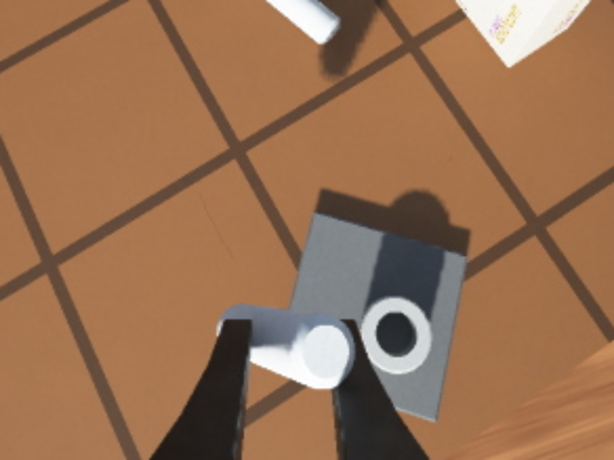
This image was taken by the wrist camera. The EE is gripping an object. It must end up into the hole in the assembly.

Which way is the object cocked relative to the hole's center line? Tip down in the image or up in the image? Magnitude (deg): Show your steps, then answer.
Tip at x=239, y=328
30 mm back along its center line: x=284, y=340
If it were straight, that would be at x=210, y=337
The difference has a component of 3.4 px down in the image
At about 8.44 px/mm, that's 3.4 / 8.44 = 0.4 mm
Its back end leans asin(0.4 / 30) = 1° that way, so its tip points up in the image
Answer: up, 1°
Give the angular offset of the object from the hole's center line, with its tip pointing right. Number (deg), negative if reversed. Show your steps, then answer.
Tip at x=239, y=328
30 mm back along its center line: x=284, y=340
If it were straight, that would be at x=210, y=337
The difference has a component of 73.2 px right
At about 7.57 px/mm, that's 73.2 / 7.57 = 9.7 mm
Its back end leans asin(9.7 / 30) = 19° that way, so its tip points left
Answer: -19
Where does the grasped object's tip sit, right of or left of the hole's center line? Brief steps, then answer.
Tip at x=239, y=328, hole at x=396, y=334
Gap along the axis ≈ 22.1 mm
Pushed straight in, it lands at x=253, y=324
Its miss has a component of 142.7 px left
Scale that way ≈ 5.27 px/mm
Offset = 142.7 / 5.27 = 27.1 mm
Answer: left
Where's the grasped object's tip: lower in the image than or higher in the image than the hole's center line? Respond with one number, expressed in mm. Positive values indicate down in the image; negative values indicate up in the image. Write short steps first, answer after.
Tip at x=239, y=328, hole at x=396, y=334
Gap along the axis ≈ 22.1 mm
Pushed straight in, it lands at x=253, y=324
Its miss has a component of 9.6 px up in the image
Scale that way ≈ 5.82 px/mm
Offset = 9.6 / 5.82 = 1.6 mm
Answer: -1.6
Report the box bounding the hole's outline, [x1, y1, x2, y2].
[375, 311, 417, 357]
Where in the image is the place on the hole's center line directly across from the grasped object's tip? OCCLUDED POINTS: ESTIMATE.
x=404, y=340
